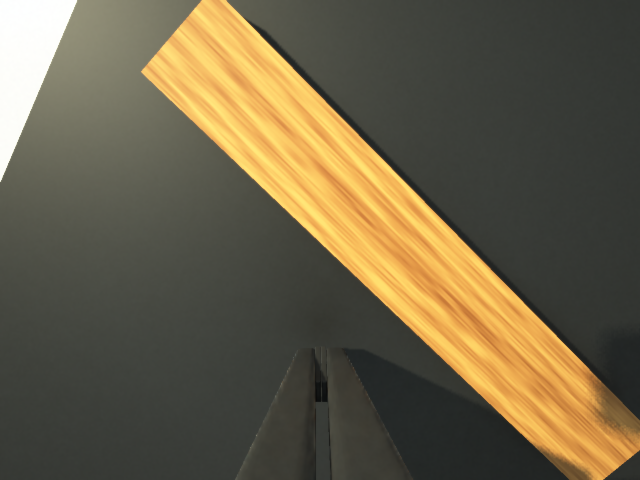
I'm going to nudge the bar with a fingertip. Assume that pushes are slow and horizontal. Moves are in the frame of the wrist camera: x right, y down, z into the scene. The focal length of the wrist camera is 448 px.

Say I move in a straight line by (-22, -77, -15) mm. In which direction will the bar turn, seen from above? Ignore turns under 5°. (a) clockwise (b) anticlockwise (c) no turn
a
